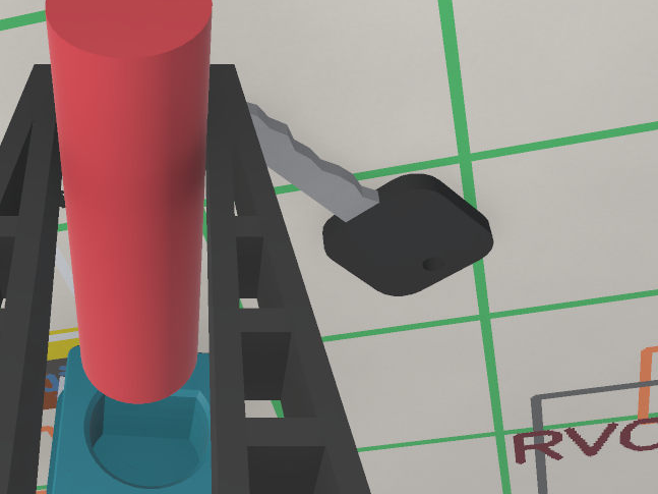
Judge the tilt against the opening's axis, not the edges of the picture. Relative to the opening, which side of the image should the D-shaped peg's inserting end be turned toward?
Left

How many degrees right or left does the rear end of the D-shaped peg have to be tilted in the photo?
4° right.

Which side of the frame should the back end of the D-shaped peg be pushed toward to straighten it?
Right

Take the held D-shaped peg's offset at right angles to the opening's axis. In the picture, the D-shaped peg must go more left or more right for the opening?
More right

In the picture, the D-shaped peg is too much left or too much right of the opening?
Too much left

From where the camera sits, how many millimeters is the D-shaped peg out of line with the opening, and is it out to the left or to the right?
3.1 mm, to the left
